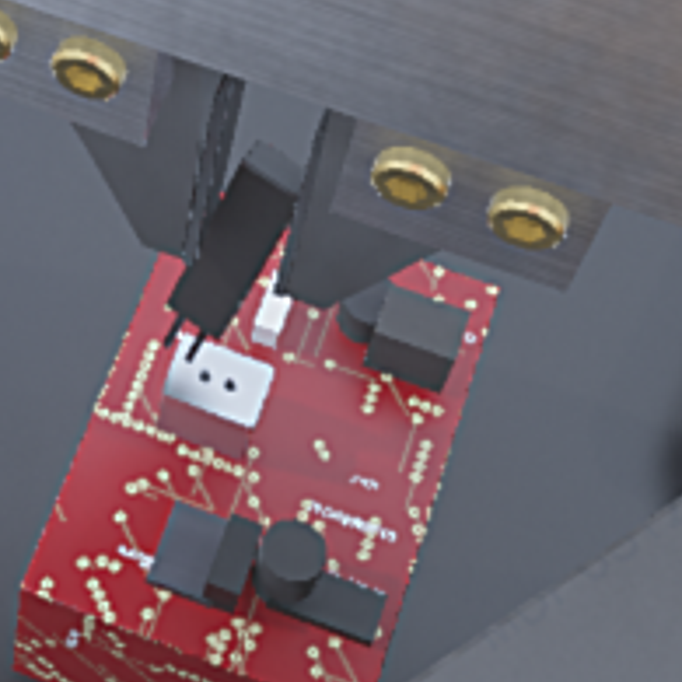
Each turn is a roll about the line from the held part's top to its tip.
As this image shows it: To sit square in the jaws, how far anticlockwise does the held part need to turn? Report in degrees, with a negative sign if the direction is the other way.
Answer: 11.2

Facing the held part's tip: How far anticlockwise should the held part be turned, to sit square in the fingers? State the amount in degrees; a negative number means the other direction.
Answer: -11.2
